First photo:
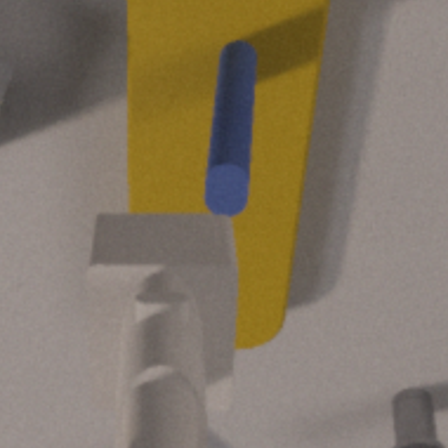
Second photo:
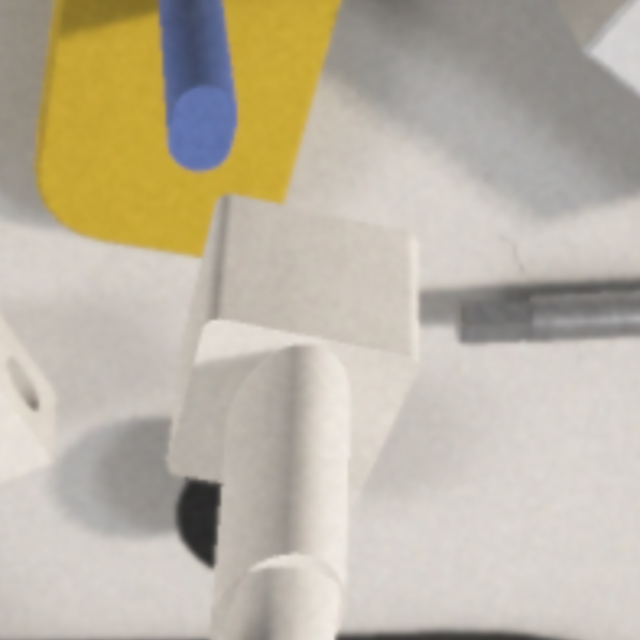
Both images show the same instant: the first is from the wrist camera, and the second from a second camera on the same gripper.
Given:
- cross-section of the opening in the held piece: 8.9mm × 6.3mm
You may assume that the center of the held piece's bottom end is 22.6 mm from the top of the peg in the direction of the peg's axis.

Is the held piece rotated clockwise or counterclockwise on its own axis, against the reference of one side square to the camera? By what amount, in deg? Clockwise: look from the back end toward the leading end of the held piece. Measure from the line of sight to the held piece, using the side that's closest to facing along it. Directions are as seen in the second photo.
Clockwise, 11 deg

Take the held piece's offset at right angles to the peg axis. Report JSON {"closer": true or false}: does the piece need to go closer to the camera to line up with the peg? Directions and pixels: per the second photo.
{"closer": true}

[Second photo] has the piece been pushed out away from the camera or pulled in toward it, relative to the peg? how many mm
pushed out away from the camera, 3 mm

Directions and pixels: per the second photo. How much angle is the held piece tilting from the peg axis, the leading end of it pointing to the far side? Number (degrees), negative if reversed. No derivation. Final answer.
-9

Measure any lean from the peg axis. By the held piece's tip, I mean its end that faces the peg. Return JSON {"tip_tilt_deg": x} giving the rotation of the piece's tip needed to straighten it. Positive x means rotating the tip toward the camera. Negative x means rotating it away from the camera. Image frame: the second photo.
{"tip_tilt_deg": -9}

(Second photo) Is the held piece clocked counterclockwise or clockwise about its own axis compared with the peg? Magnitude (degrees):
Counterclockwise, 1 deg

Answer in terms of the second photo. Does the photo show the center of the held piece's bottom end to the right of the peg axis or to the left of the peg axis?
Right

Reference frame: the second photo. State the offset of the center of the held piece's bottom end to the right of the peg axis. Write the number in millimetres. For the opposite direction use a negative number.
6

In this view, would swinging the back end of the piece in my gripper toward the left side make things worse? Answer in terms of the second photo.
Yes
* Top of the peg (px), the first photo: (226, 191)
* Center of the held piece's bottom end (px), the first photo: (162, 284)
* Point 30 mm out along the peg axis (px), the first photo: (213, 336)
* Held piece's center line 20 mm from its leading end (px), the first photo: (161, 373)
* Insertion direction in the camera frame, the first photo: [0.09, -0.71, 0.70]
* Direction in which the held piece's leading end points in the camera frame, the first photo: [0.00, -0.57, 0.82]
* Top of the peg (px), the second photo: (202, 129)
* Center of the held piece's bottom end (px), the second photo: (292, 295)
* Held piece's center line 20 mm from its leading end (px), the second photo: (283, 486)
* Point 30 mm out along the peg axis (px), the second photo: (221, 323)
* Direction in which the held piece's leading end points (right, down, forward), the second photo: [0.04, -0.83, 0.56]
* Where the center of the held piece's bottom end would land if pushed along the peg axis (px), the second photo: (269, 154)
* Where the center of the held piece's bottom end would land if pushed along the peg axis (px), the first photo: (177, 179)

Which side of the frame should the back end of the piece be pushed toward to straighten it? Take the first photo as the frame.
Left

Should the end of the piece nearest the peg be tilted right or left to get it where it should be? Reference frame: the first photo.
right

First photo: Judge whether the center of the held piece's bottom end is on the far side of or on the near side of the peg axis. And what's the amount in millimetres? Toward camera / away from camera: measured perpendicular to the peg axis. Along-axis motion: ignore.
Near side, 1 mm
